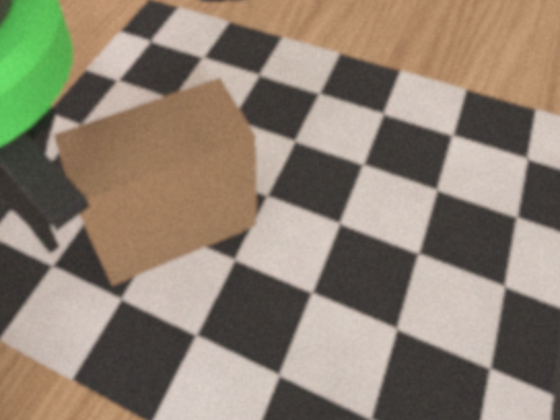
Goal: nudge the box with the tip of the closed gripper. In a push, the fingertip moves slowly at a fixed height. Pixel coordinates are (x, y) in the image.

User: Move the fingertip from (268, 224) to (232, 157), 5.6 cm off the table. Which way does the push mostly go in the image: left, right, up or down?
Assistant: up

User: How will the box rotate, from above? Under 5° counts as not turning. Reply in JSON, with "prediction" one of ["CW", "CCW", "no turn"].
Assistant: {"prediction": "CCW"}
